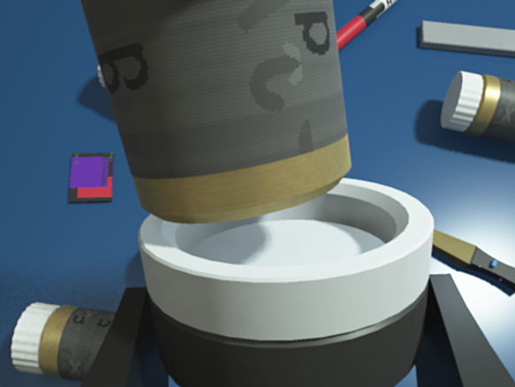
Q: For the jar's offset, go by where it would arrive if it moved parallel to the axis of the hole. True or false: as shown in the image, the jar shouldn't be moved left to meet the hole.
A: True
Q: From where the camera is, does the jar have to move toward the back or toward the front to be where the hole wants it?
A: front
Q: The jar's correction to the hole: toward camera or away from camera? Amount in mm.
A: Toward camera, 1.8 mm.
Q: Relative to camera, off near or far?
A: Far
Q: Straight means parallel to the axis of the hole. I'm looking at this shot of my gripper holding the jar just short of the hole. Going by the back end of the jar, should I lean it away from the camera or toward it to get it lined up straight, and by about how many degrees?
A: Toward the camera, 3.1°
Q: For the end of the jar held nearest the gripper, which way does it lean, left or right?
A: left
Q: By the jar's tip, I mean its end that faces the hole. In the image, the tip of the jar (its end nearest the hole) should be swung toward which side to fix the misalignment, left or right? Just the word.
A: left
